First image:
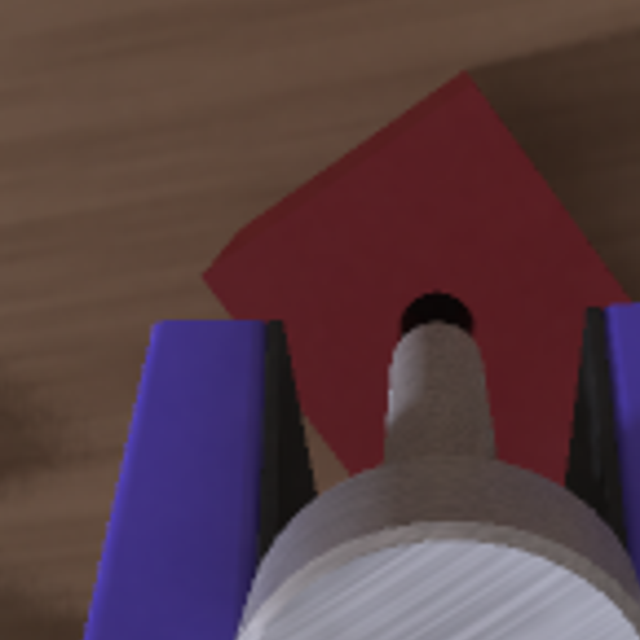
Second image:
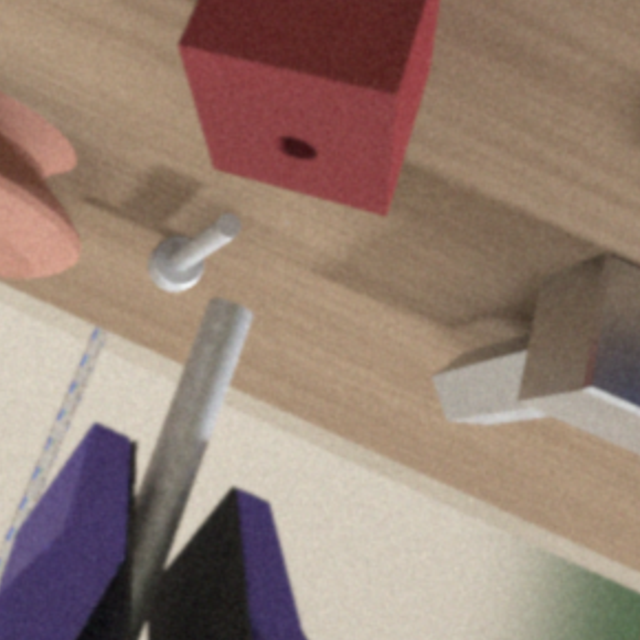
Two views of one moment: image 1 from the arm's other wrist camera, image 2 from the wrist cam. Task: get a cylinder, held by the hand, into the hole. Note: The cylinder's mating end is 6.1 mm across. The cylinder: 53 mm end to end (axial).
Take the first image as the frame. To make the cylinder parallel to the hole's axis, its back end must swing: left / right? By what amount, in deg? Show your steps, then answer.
Tip at (437, 366)
30 mm back along its center line: (441, 512)
If it were straight, that would be at (442, 512)
The difference has a component of 0.5 px left
At about 20.97 px/mm, that's 0.5 / 20.97 = 0.0 mm
Its back end leans asin(0.0 / 30) = 0° that way
=> 0 degrees
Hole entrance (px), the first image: (436, 329)
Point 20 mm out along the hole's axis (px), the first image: (439, 389)
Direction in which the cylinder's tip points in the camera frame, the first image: [0.05, -0.02, 1.00]
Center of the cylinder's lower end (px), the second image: (231, 307)
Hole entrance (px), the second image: (295, 148)
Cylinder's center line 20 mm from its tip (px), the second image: (176, 458)
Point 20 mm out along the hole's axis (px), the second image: (249, 277)
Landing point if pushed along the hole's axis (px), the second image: (286, 153)
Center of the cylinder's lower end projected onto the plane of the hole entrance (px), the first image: (434, 298)
